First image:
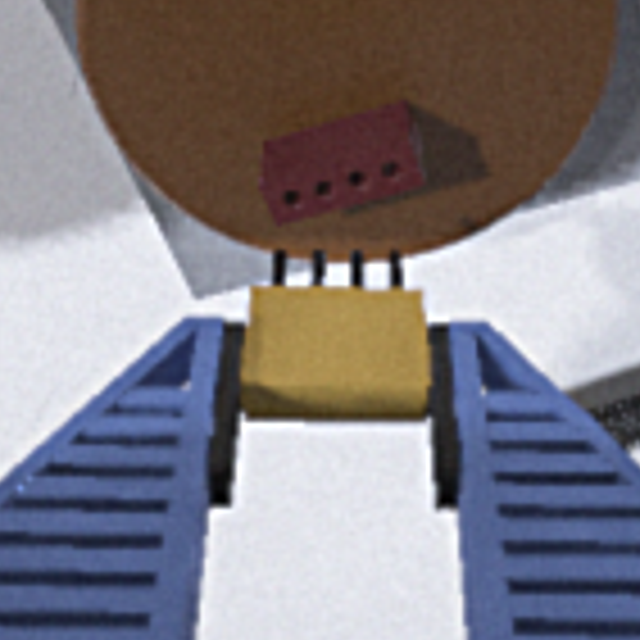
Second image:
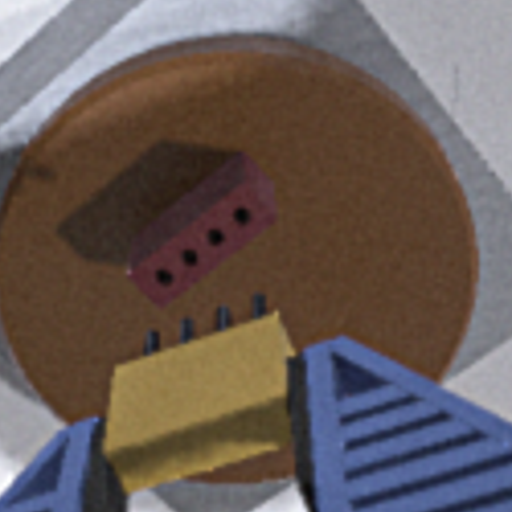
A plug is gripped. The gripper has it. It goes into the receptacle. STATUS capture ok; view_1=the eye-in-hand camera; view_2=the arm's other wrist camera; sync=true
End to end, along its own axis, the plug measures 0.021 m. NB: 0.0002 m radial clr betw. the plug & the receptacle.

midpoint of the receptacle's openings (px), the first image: (341, 185)
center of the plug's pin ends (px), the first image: (337, 255)
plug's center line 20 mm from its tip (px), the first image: (335, 400)
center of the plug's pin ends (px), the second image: (205, 317)
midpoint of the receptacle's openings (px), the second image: (201, 247)
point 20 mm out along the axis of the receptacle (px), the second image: (198, 350)
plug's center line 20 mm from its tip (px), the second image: (203, 443)
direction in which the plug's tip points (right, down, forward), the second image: [0.00, -0.52, 0.85]
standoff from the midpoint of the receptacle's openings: 13.1 mm
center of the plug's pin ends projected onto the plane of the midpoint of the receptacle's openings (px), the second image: (206, 253)
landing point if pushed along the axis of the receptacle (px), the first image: (338, 178)

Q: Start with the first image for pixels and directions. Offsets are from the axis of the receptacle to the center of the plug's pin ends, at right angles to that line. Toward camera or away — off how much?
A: 0.7 mm toward the camera.

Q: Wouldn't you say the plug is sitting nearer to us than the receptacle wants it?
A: Yes

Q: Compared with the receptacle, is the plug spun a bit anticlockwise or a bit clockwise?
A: clockwise

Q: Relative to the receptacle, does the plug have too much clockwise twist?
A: Yes.
